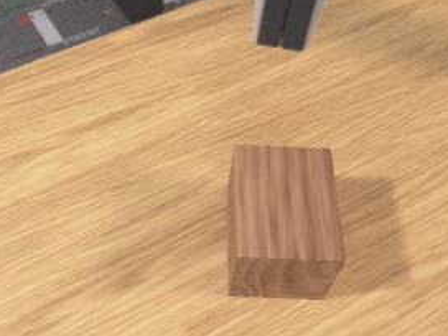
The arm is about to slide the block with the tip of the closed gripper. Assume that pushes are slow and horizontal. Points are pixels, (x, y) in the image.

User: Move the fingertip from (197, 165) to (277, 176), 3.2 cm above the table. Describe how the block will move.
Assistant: It slides, and turns clockwise by about 40° (seen from above).
